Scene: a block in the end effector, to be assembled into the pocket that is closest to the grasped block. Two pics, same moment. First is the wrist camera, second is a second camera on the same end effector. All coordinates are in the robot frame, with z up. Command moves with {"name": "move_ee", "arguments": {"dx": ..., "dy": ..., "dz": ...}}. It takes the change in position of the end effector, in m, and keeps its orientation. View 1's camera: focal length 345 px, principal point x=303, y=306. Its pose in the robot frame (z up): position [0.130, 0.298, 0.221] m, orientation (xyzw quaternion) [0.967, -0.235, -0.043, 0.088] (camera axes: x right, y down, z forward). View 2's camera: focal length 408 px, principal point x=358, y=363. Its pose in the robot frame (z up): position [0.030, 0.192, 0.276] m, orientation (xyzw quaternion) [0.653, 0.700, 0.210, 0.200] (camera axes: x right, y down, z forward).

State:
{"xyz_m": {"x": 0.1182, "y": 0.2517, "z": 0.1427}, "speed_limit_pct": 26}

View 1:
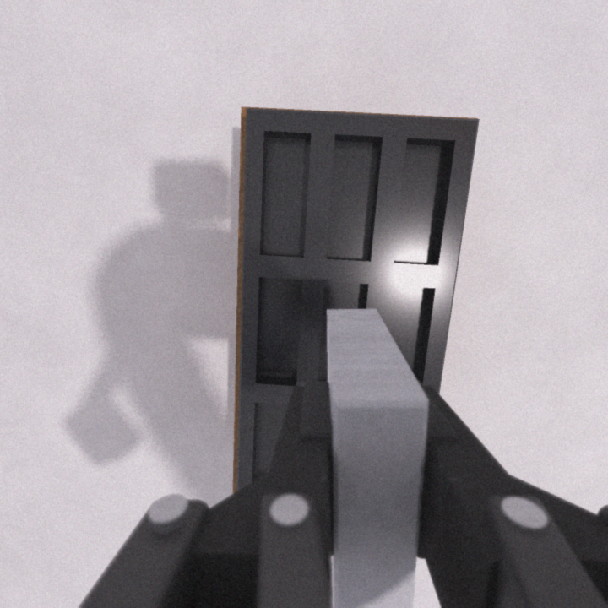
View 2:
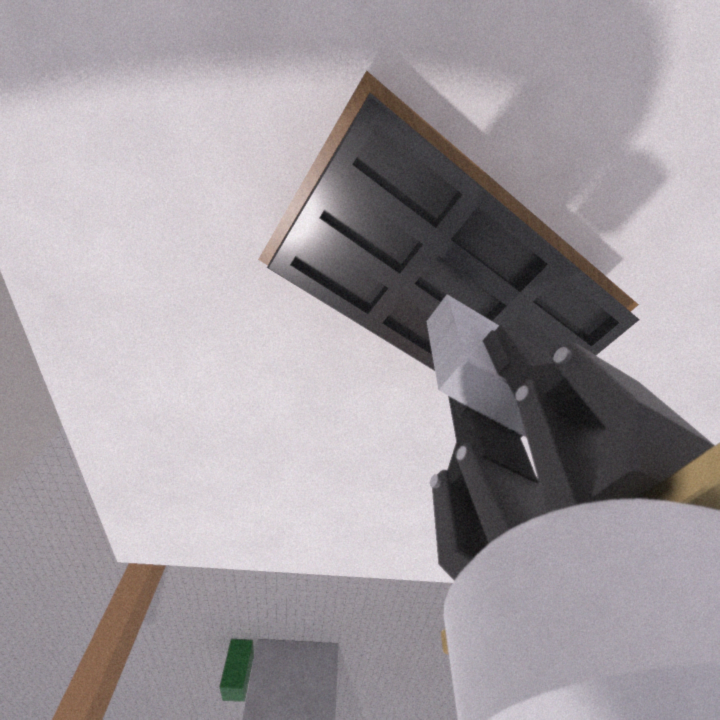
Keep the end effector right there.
{"name": "move_ee", "arguments": {"dx": 0.0000, "dy": 0.0000, "dz": 0.0000}}
